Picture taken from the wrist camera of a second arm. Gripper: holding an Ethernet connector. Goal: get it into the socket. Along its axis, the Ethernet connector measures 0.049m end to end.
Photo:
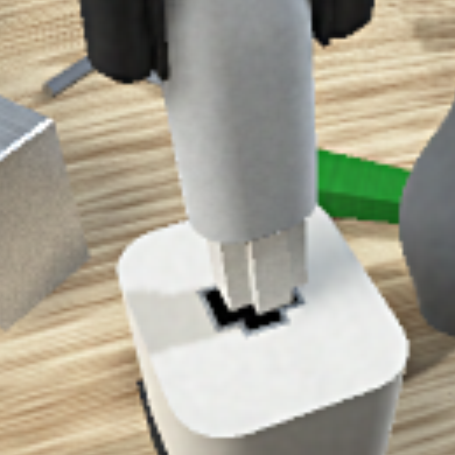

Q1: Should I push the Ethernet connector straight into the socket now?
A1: Not yet. Swing the Ethernet connector's rear end 3° to the right, pivoting on its leading end. Shift the Ethernet connector 1 mm to the left and 1 mm toward the viewer. Then slide it straight in.
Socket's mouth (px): [250, 297]
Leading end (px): [260, 281]
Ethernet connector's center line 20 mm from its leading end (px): [249, 176]
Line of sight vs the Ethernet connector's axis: 41°
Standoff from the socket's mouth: 2 mm
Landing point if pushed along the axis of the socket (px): [260, 292]
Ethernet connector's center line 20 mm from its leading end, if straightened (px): [256, 174]
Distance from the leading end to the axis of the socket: 2 mm
